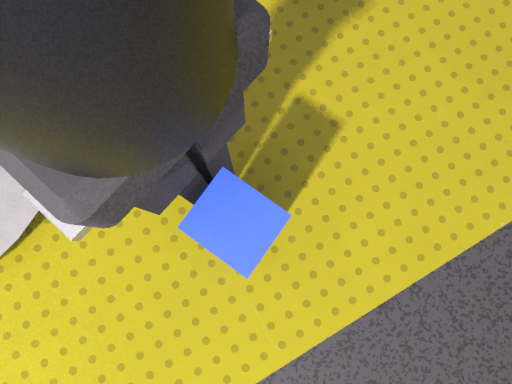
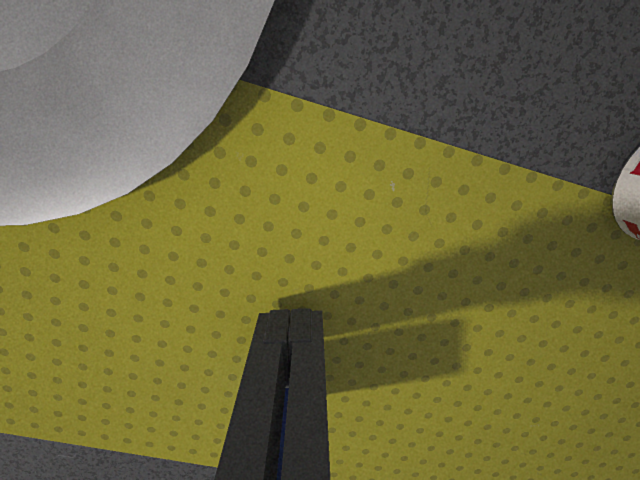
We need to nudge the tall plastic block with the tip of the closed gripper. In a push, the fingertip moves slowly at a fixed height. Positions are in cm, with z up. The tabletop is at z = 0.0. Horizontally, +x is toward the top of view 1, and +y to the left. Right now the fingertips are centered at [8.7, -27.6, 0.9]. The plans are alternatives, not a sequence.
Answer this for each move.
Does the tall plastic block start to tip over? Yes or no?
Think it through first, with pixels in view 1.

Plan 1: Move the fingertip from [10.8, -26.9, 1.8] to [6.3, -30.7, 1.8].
Center of mass: [239, 227]
Path: [193, 146] to [254, 219]
The push is 1.8 cm up, and the edge of the base is 2.3 cm past the center of mass.
Tipping takes table friction over about 1.3, and most tables have less.
Answer: No

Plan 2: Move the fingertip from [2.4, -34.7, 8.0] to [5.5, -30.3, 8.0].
Center of mass: [239, 227]
Path: [353, 304] to [246, 227]
The push is 8.0 cm up, and the edge of the base is 1.8 cm past the center of mass.
Tipping takes table friction over about 0.2, and most tables have more.
Answer: Yes

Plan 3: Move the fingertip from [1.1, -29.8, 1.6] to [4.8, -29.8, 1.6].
Center of mass: [239, 227]
Path: [239, 310] to [240, 244]
The push is 1.6 cm up, and the edge of the base is 1.8 cm past the center of mass.
Tipping takes table friction over about 1.1, and most tables have less.
Answer: No
